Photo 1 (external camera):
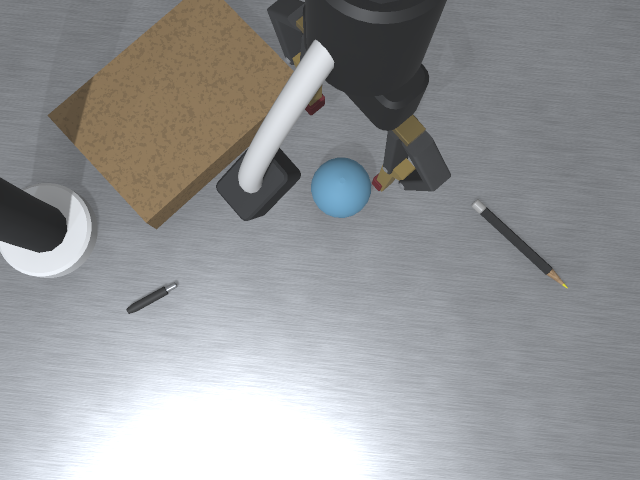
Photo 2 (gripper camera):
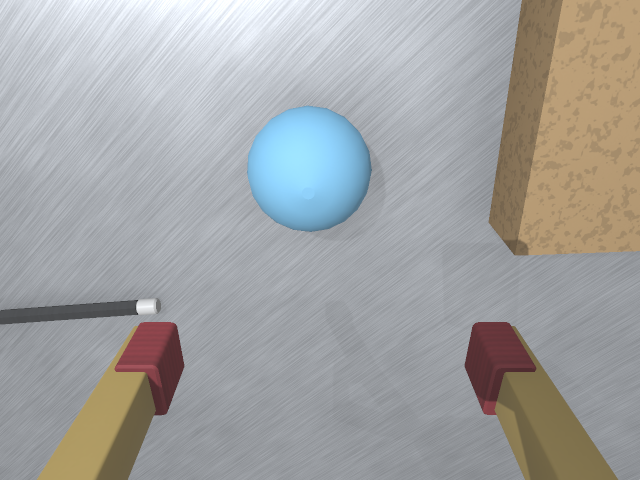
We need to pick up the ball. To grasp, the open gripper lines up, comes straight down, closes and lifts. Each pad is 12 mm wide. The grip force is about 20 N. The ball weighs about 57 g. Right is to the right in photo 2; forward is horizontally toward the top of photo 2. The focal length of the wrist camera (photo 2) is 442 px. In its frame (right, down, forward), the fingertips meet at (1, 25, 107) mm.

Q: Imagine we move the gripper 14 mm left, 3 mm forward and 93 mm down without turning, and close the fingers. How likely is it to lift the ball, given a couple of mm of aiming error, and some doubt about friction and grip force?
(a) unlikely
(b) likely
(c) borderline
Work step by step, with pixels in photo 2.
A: Open fingertips: (207, 190) and (369, 191)
Their height above the table: 48 mm
Way in: clear.
The fingers overlap it by 9 mm from their tips.
They meet a corner or a slope.
That's too steep for friction to hold.
Answer: a
